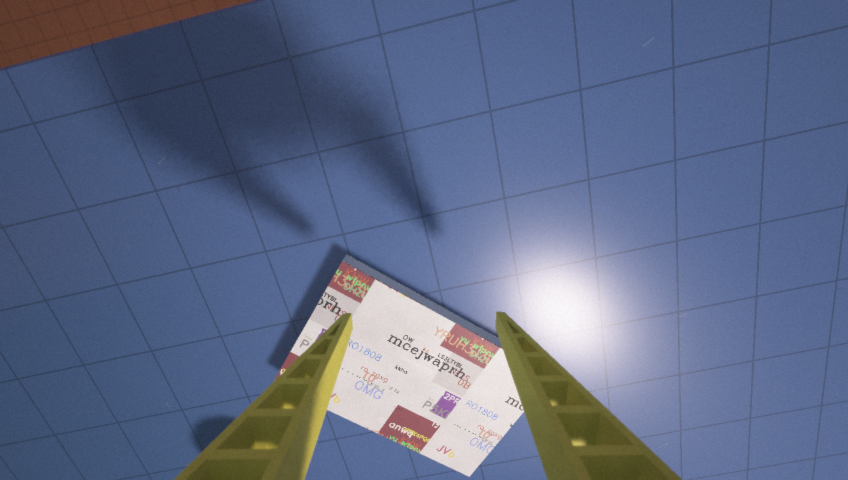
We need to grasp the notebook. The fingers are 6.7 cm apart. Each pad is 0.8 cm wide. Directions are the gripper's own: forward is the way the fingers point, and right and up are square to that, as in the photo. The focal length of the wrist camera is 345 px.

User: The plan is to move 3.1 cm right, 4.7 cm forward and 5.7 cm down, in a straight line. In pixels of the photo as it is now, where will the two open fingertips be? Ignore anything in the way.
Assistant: (420, 361) and (524, 360)

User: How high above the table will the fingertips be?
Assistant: 0.5 cm

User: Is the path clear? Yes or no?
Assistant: No

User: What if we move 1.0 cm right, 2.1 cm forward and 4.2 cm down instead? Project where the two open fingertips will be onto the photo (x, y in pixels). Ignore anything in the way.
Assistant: (381, 368) and (501, 367)

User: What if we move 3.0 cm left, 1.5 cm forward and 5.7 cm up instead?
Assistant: (284, 194) and (429, 193)
